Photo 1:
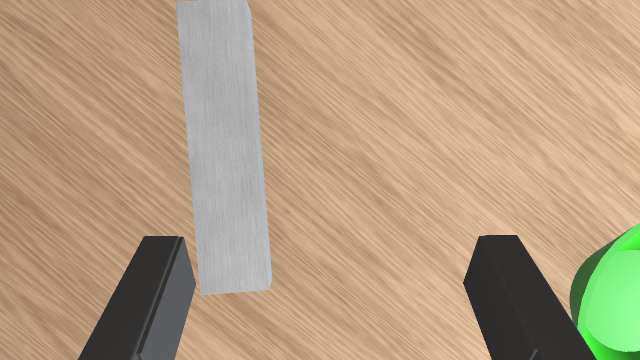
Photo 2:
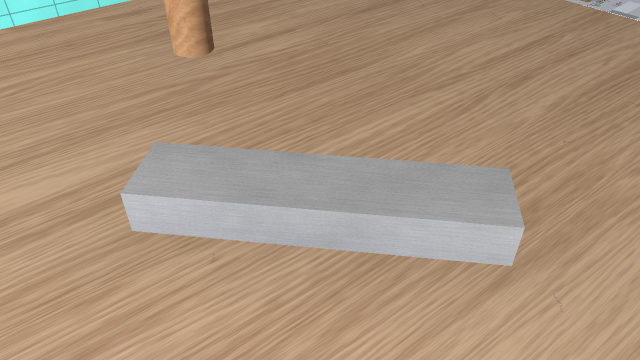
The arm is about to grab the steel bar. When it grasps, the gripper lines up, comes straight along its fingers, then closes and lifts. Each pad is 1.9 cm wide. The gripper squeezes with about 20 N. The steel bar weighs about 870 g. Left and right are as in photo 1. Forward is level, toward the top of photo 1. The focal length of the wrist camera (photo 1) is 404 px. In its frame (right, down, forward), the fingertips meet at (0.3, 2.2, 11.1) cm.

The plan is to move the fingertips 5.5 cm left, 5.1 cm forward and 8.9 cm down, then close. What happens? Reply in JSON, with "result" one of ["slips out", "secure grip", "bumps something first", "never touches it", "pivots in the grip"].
{"result": "never touches it"}

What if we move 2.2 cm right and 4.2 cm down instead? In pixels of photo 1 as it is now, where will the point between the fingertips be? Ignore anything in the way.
(384, 235)

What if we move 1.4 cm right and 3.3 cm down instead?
(366, 239)

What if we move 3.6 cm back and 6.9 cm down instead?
(323, 305)

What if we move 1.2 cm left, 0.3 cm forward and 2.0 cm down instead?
(290, 238)

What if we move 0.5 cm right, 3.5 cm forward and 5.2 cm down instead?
(337, 144)

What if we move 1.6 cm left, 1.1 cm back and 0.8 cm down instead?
(276, 292)

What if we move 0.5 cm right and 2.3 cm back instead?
(349, 344)

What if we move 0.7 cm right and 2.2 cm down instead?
(349, 245)
